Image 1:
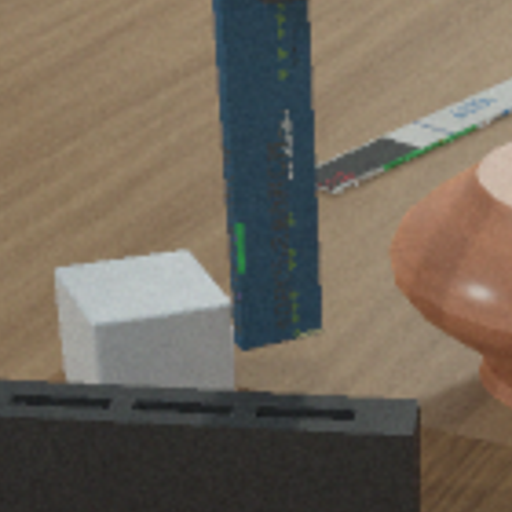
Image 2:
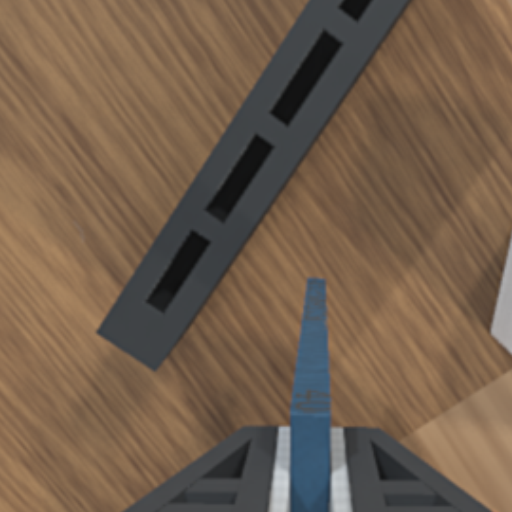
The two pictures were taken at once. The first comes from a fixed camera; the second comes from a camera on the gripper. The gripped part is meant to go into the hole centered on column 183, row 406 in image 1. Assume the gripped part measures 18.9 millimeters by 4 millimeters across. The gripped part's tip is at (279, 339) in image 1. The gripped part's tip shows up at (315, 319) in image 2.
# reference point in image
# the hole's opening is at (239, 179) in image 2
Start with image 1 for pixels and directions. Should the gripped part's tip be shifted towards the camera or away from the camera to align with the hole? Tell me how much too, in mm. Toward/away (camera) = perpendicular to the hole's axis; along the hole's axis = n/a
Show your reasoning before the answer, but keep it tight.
Tip at (279, 339), hole at (183, 406)
Gap along the axis ≈ 1.1 mm
Pushed straight in, it lands at (279, 343)
Its miss has a component of 60.3 px away from the camera
Scale that way ≈ 2.14 px/mm
Offset = 60.3 / 2.14 = 28.2 mm
Answer: 28.2 mm towards

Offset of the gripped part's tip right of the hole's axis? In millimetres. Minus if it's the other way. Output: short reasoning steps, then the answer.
Tip at (279, 339), hole at (183, 406)
Gap along the axis ≈ 1.1 mm
Pushed straight in, it lands at (279, 343)
Its miss has a component of 99.7 px right
Scale that way ≈ 4.86 px/mm
Offset = 99.7 / 4.86 = 20.5 mm
Answer: +20.5

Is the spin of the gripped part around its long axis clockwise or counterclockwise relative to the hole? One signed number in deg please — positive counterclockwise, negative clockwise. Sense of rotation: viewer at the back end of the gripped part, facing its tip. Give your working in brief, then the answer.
Across its tip, its midline runs from (239, 348) to (318, 329)
Matched to the hole, that would run from (234, 336) to (323, 341)
So it's rolled about 35° counterclockwise
Answer: +35

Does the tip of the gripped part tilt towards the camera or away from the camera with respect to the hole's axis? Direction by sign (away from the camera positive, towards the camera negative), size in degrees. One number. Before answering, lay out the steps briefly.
If it were straight, the gripped part would be seen about 64° from end-on
It's seen about 64° from end-on
Its back end leans 64 - 64 = 0°
Answer: 0

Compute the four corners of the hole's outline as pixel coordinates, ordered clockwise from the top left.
(136, 398), (234, 403), (230, 414), (132, 409)

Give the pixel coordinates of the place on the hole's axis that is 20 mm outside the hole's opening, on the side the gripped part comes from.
(176, 316)

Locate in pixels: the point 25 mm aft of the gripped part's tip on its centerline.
(273, 230)

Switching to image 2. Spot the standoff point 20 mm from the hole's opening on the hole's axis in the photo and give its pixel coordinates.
(227, 180)

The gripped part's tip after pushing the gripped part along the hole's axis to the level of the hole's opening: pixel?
(315, 318)

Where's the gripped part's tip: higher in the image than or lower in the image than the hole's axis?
Lower
